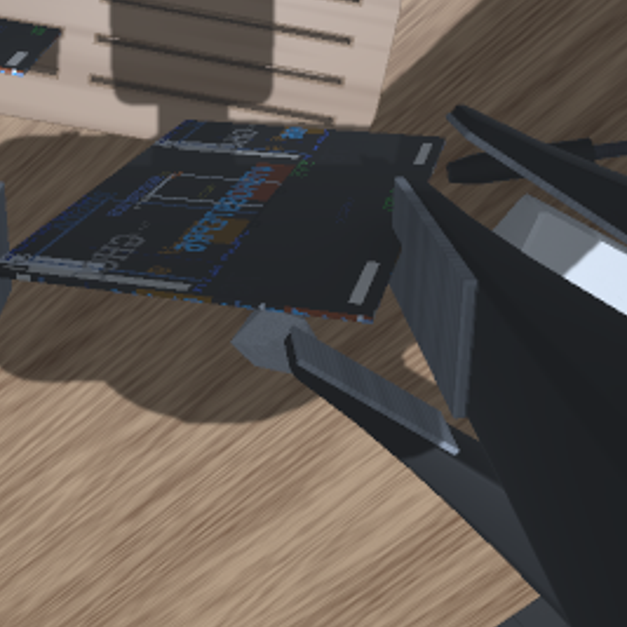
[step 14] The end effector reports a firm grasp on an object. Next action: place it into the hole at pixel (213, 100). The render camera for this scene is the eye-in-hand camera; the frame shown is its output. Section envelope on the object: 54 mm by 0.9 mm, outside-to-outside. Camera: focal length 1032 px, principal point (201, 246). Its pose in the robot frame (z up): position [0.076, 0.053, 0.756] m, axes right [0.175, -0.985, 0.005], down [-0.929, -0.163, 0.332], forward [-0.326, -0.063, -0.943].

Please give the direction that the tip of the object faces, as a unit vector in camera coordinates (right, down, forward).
[0.31, -0.35, 0.88]

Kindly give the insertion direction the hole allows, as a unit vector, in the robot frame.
[0.00, 0.00, -1.00]

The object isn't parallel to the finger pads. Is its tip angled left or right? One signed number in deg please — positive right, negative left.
19

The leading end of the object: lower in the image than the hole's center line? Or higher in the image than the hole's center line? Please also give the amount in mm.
2.3 mm lower

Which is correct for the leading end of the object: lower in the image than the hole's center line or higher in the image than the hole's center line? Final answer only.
lower

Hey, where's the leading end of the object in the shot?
(311, 129)

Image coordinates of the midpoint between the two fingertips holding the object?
(200, 233)

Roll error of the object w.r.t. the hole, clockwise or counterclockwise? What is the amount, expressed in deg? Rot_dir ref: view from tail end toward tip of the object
11° counterclockwise

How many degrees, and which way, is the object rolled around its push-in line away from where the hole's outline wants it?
11° counterclockwise.

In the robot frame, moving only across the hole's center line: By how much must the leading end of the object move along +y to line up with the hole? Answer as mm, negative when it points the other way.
19.9

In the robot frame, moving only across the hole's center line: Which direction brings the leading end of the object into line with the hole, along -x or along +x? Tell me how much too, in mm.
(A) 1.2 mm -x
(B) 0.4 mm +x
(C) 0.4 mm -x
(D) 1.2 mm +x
A

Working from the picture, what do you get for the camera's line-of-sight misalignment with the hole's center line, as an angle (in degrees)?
11

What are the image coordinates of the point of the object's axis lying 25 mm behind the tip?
(281, 164)

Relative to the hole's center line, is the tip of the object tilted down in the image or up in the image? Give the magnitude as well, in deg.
2° up

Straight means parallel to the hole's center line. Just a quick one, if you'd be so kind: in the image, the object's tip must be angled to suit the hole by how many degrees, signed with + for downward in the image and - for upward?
+2°

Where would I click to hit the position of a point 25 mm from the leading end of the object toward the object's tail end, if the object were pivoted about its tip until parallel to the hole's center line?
(325, 160)

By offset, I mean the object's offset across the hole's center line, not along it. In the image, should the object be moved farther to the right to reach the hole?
No

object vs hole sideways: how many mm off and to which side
19.8 mm, right

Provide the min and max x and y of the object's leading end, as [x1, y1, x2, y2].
[192, 119, 438, 140]

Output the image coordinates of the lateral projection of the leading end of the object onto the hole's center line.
(214, 119)

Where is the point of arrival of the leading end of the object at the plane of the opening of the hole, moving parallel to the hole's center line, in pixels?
(302, 110)

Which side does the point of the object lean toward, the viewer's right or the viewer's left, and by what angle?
The viewer's right, 19°

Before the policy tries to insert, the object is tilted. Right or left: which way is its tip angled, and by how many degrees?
Right, 19 degrees

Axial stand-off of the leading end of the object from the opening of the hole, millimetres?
Can't tell exactly when looking along the axis: probably 0 to 24 mm. A side view would settle it.

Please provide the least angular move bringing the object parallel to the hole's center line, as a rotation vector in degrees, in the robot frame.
[18, 6, 0]

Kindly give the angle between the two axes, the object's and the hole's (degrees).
19
